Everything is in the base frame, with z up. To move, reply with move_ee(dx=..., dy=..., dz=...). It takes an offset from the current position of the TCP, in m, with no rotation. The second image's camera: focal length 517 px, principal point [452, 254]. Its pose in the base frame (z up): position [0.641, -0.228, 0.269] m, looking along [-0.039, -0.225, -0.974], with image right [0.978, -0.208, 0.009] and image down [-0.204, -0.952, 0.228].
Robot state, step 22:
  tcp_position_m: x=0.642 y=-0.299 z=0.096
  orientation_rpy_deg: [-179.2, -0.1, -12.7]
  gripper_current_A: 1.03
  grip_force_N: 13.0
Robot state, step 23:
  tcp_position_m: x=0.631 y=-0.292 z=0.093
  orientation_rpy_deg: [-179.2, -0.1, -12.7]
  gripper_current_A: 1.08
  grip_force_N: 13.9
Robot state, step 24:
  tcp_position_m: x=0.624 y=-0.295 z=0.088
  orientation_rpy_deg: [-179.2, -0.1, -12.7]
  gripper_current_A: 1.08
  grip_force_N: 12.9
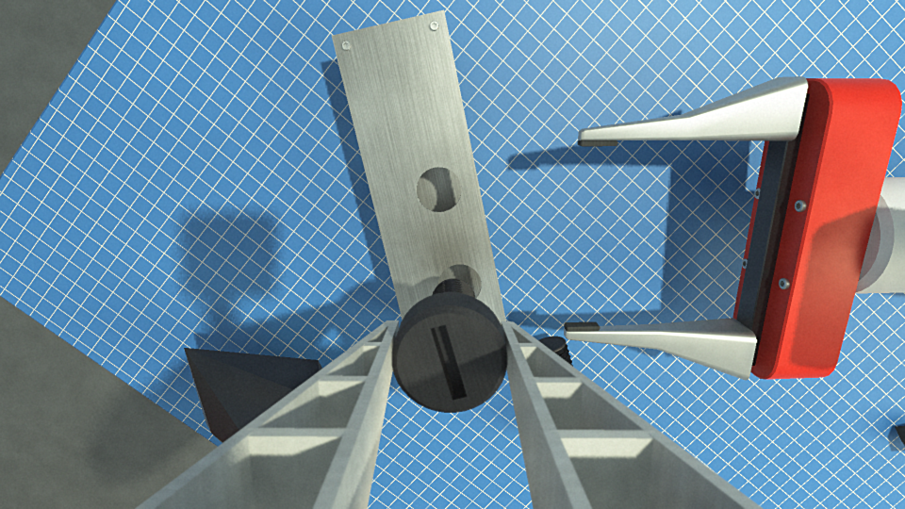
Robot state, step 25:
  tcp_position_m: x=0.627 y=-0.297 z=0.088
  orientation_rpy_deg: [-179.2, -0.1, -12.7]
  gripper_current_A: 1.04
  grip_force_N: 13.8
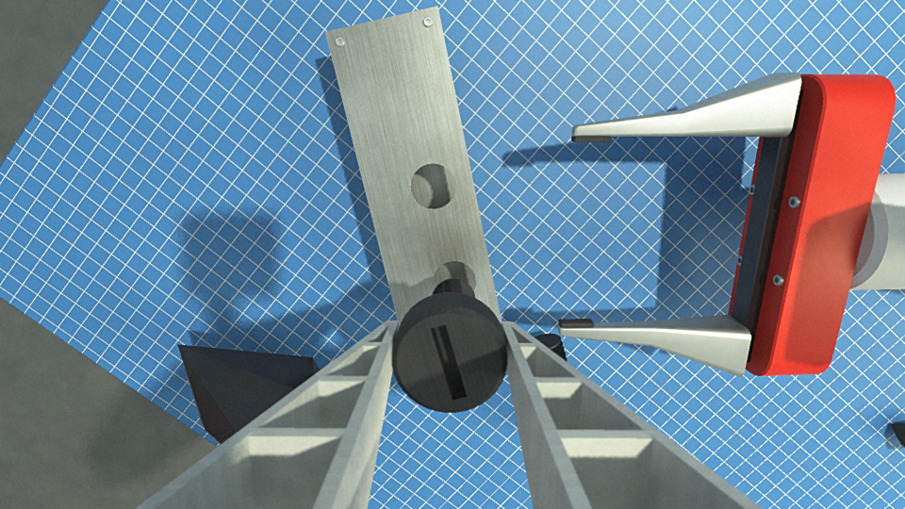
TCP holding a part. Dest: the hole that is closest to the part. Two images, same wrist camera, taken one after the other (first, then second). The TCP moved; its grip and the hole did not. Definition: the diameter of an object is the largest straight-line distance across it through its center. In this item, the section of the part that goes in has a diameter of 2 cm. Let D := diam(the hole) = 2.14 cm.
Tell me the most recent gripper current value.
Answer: 1.04 A
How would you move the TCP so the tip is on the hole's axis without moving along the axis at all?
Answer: move_ee(dx=0.001, dy=0.001, dz=0.000)
